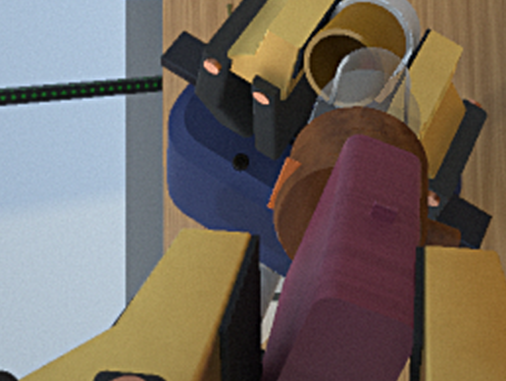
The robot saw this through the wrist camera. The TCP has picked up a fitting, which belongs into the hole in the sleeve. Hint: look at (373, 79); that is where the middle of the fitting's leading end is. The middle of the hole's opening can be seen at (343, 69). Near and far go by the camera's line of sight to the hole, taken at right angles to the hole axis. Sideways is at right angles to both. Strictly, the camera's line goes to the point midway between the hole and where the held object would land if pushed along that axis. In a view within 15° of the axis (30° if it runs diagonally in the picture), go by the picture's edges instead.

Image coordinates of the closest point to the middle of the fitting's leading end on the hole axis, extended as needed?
(339, 73)
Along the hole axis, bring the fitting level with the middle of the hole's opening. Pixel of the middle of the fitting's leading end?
(376, 75)
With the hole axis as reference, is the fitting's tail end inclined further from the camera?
No
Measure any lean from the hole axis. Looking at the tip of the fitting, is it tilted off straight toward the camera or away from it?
Away
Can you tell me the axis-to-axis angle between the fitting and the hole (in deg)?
15°
